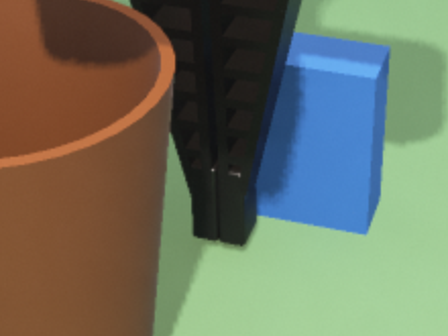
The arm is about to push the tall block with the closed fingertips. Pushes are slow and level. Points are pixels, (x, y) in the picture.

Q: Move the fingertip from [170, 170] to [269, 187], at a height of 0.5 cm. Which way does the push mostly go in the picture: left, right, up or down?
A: right

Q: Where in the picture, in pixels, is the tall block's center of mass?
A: [309, 131]

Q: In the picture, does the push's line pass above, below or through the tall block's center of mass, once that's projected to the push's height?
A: Through it

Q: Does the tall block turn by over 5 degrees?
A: No.
